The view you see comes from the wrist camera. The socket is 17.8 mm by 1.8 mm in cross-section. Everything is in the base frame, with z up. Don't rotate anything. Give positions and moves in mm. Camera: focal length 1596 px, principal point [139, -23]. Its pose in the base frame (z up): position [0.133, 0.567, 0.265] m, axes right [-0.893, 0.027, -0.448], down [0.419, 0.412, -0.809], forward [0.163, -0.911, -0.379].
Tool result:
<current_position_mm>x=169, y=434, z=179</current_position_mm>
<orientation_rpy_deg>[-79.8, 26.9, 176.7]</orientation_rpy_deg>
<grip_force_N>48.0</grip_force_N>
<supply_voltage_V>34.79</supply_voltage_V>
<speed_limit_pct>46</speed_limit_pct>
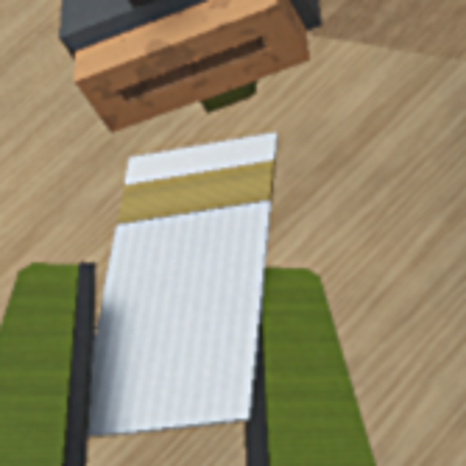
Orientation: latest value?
[-79.8, 26.9, 176.7]

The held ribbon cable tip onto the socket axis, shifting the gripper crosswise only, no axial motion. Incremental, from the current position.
x=0, y=0, z=2

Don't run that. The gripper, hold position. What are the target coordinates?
x=169, y=434, z=179
